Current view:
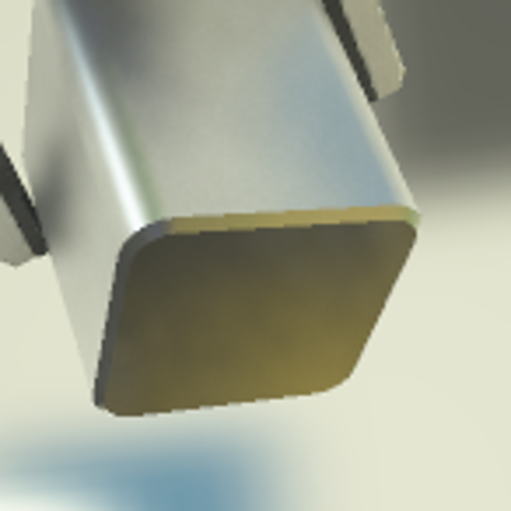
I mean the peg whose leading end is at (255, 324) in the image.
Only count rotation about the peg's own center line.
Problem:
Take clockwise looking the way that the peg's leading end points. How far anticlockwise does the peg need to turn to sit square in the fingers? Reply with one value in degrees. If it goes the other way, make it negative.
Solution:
-29
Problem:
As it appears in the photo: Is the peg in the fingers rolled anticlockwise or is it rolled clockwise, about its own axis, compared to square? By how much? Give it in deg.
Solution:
clockwise, 29°
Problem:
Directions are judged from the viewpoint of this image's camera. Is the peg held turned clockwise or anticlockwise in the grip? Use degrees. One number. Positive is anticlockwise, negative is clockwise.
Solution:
-29
